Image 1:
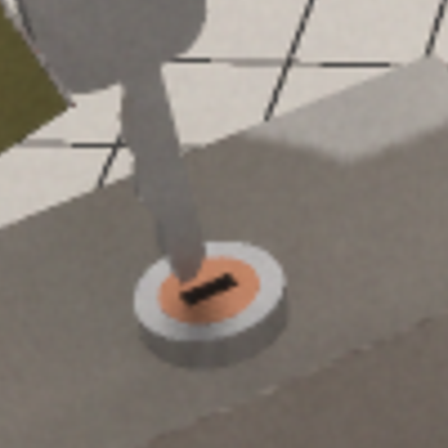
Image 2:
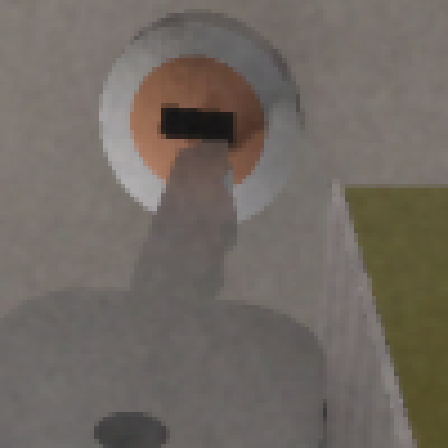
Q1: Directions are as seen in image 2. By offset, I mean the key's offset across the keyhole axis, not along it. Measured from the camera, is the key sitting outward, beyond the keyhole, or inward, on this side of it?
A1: Outward

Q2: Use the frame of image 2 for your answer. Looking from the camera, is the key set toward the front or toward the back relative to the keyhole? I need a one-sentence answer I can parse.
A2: It is set toward the back.

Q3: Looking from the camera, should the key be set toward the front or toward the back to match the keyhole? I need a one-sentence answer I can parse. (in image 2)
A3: It should be set toward the front.

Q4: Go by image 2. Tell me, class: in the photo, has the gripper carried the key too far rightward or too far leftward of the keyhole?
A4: It has carried it too far rightward.

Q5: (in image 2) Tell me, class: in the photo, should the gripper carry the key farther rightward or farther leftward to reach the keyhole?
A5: It should carry it farther leftward.
